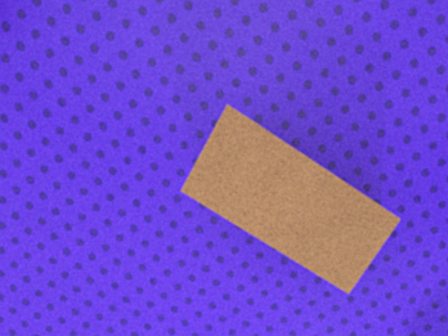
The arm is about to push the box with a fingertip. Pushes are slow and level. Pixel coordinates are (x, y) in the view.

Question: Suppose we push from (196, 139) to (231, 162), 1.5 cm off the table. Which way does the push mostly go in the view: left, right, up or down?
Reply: right

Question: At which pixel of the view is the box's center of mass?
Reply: (293, 203)

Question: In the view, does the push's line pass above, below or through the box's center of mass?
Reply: Through it

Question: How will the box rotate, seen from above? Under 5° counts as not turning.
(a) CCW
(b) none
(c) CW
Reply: b
